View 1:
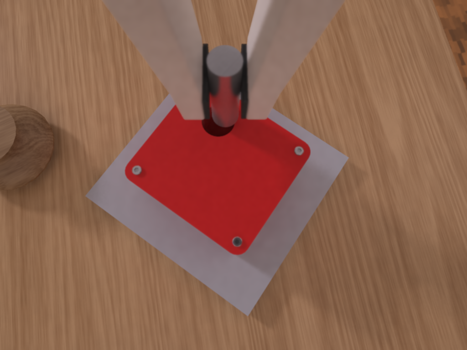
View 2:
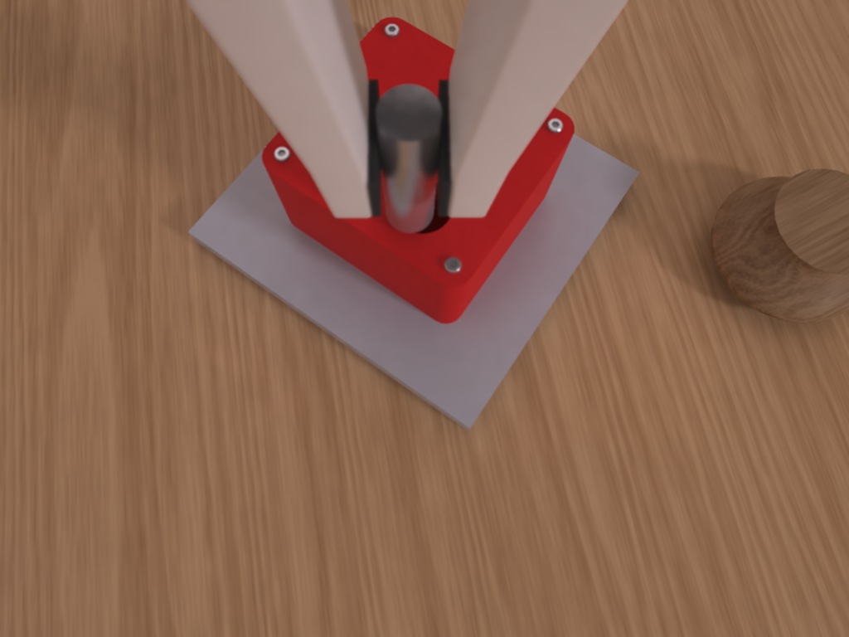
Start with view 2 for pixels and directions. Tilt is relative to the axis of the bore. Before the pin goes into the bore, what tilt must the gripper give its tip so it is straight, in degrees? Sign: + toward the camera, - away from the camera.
+2.1°

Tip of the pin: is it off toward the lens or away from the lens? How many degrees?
Away from the lens, 2.1°

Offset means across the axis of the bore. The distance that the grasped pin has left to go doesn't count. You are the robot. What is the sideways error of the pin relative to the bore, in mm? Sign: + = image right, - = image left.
-3.3 mm

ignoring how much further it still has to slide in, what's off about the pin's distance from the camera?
it's too close

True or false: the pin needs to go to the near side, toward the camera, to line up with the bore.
False
